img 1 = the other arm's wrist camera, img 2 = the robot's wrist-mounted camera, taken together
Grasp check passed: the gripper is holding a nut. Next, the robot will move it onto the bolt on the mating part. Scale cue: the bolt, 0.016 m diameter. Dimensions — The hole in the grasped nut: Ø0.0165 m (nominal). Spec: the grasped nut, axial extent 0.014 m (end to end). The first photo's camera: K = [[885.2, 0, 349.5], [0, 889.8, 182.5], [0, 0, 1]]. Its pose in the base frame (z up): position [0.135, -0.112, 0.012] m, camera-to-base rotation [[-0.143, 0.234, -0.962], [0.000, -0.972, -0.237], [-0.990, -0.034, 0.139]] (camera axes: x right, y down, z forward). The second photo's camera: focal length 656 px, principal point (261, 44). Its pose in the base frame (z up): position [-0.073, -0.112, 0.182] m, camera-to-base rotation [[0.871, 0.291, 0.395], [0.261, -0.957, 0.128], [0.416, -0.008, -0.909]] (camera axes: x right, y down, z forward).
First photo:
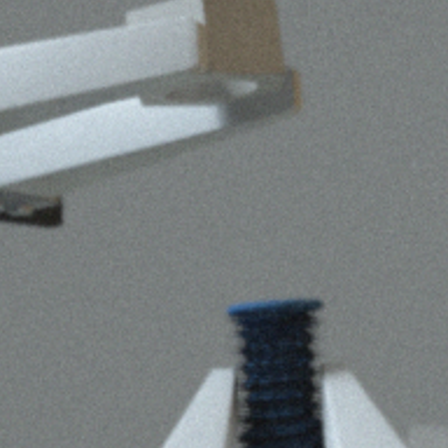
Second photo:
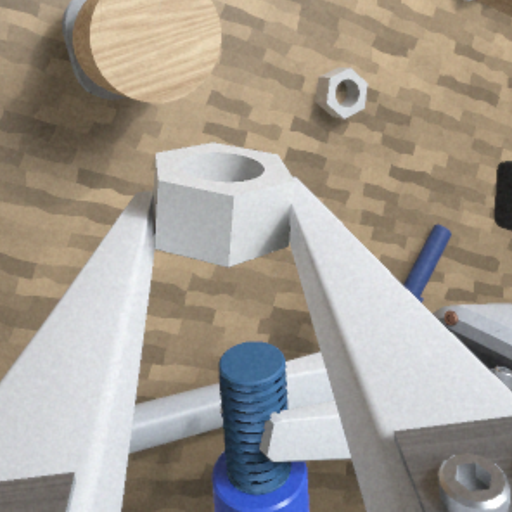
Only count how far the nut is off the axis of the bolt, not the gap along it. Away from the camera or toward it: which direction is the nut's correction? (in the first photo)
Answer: Toward the camera.
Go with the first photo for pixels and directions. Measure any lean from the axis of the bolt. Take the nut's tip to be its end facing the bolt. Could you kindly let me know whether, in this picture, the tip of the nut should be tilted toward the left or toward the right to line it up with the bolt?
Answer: The tip should be tilted toward the left.
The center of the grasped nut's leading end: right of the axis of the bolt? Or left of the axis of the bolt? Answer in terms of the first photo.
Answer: Left
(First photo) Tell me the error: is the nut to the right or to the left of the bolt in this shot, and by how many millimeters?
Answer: To the left, 8.6 millimeters
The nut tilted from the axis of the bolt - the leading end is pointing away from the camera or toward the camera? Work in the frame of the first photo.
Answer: Away
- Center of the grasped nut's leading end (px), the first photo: (211, 91)
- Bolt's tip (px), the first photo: (275, 303)
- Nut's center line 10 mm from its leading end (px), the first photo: (204, 37)
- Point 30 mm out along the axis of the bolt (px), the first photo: (263, 120)
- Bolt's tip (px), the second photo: (251, 360)
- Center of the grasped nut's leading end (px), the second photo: (217, 231)
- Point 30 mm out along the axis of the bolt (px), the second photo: (243, 239)
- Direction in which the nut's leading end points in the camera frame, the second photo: [-0.08, 0.98, 0.16]
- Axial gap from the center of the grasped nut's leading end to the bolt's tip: 39.2 mm
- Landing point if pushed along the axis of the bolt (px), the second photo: (231, 405)
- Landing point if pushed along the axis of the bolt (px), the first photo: (222, 312)
